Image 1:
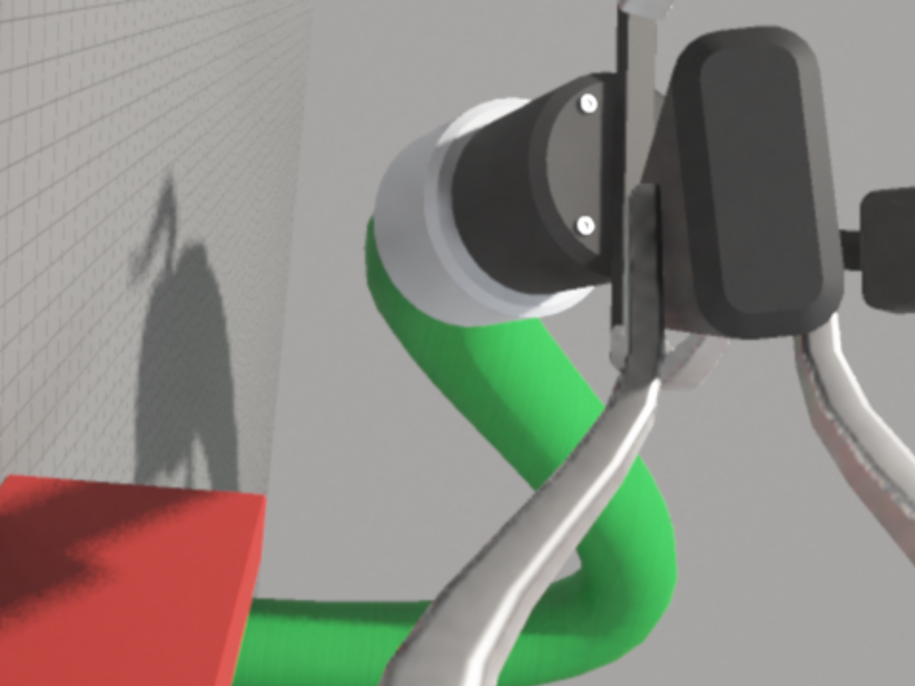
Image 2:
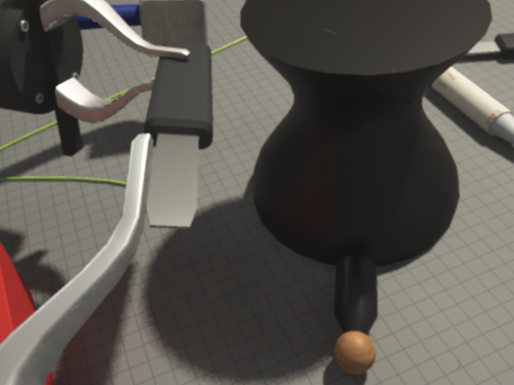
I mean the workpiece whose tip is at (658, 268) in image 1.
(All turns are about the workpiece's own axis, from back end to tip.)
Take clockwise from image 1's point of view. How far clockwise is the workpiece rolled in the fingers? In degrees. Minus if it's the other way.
-6.0

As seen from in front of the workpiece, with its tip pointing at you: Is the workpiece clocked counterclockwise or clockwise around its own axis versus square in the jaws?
Clockwise

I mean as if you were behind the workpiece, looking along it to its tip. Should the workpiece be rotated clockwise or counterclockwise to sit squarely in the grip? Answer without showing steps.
Clockwise

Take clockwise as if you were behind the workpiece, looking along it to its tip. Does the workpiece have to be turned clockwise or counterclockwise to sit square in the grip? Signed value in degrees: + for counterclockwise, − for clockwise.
-6.0
